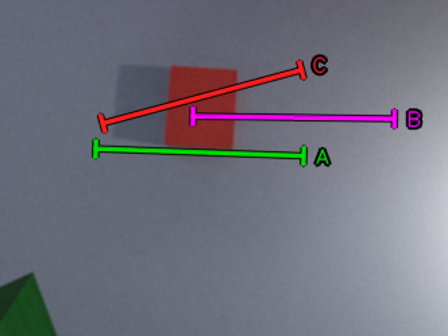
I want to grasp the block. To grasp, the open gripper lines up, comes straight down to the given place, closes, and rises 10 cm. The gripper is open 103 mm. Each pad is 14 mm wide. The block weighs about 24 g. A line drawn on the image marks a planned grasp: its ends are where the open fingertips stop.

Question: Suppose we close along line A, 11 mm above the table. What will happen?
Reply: It's held firmly, and lifts cleanly.
